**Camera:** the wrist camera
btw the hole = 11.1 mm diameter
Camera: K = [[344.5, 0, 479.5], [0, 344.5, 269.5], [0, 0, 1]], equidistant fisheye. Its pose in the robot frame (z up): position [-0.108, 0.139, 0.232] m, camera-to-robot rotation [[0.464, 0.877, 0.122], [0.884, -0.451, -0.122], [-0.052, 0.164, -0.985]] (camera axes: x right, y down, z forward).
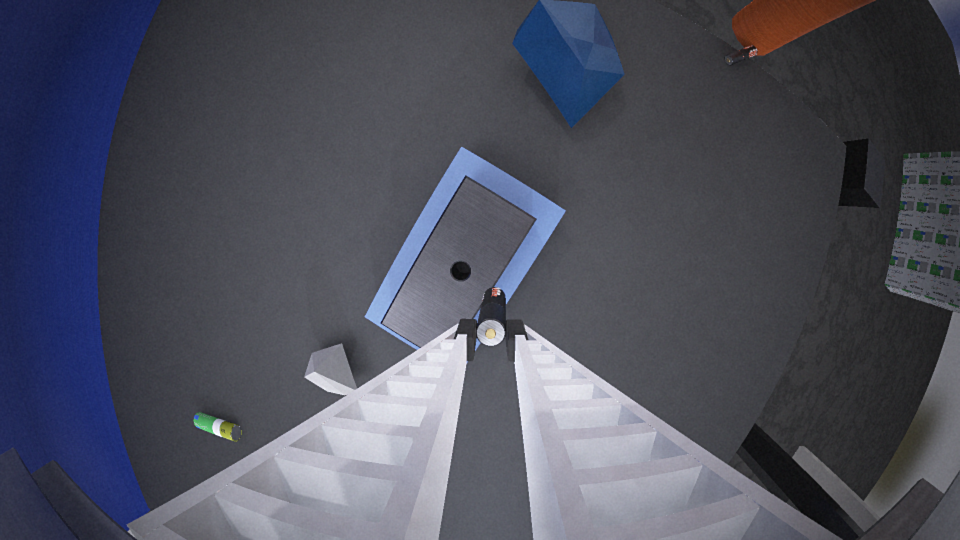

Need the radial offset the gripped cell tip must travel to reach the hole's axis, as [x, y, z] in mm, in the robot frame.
[-14.1, -15.5, 0.0]
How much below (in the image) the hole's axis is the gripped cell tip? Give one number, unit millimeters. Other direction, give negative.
5
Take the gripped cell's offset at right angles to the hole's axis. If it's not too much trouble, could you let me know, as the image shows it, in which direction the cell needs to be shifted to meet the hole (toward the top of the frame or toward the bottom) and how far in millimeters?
Toward the top of the frame, 5 mm
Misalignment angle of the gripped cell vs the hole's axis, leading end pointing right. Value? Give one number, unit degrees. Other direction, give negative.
1.0
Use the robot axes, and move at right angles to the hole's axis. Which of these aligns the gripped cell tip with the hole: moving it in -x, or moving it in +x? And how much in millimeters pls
-x, 14 mm
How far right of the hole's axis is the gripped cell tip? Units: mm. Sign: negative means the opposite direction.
20
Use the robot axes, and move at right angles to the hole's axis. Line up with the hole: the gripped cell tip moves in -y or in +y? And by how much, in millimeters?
-y, 16 mm
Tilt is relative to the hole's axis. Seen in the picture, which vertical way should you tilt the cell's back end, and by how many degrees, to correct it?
Up, 1.9°
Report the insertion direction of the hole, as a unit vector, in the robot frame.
[0.00, 0.00, -1.00]
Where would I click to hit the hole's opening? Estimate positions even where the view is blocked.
(460, 271)
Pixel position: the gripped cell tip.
(494, 297)
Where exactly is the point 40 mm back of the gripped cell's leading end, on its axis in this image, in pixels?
(491, 328)
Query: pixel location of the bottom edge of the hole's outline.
(460, 280)
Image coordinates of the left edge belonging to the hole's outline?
(451, 271)
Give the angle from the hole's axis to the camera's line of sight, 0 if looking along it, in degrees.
11.5°
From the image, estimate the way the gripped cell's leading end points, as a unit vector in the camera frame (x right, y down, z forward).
[0.07, -0.20, 0.98]
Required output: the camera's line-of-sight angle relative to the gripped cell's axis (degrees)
16.1°
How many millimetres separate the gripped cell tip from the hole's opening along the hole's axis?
Unclear when looking along the axis: roughly 33 to 54 mm. A side view would settle it.
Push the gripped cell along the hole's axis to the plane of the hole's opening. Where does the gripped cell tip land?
(495, 280)
